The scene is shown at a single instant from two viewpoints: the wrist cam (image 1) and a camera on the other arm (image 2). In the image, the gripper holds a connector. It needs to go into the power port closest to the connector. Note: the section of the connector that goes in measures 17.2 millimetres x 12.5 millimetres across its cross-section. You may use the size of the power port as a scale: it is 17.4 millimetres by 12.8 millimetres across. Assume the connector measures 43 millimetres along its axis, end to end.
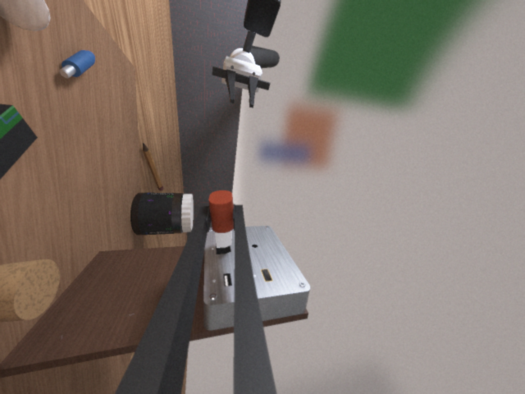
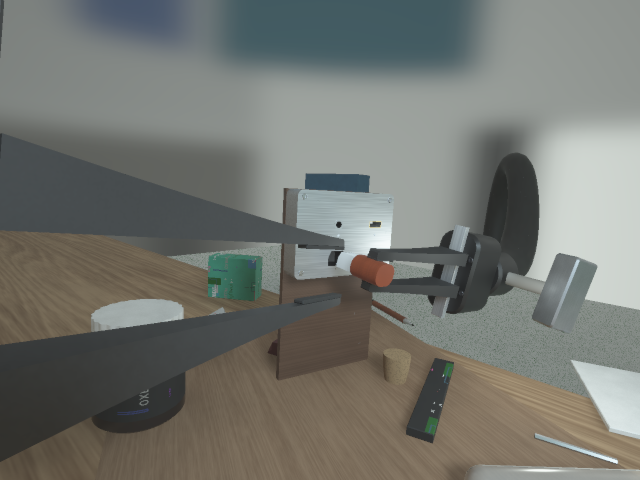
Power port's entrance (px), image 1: [223, 248]
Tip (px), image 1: [224, 240]
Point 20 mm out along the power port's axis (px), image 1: [224, 228]
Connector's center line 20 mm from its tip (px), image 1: [223, 221]
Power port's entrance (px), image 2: [336, 258]
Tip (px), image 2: [344, 259]
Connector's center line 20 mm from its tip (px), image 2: [362, 266]
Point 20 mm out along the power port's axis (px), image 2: [350, 262]
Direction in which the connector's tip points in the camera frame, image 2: [-0.65, -0.25, 0.72]
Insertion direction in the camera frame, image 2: [-0.51, -0.14, 0.85]
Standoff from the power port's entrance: 9.0 mm
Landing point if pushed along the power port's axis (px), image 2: [338, 257]
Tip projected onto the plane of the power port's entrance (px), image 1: [224, 249]

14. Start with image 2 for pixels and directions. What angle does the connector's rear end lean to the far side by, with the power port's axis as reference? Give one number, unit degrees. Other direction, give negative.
12

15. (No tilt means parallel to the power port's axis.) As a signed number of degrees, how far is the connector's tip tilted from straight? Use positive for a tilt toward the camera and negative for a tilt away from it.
+12°

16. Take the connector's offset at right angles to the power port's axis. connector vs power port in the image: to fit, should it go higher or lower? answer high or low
low

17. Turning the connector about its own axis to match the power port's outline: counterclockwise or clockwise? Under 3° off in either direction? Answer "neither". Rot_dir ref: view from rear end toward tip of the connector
Counterclockwise

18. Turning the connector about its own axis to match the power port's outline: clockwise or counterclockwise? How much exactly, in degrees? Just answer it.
Counterclockwise, 7°

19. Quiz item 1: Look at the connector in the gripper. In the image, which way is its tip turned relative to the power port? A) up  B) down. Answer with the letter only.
A

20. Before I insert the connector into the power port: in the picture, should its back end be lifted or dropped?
Lifted

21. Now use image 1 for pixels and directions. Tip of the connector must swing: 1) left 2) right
1

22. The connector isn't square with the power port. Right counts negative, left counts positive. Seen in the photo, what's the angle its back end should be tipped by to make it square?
-5°

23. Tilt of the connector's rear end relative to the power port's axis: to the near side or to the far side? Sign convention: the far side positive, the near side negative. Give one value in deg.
-11

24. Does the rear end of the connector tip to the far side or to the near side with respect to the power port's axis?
Near side

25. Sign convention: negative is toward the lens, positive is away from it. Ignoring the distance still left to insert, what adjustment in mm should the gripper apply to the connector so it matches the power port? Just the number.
1.9

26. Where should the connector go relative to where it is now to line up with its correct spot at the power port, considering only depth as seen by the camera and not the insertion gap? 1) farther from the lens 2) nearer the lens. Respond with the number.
1
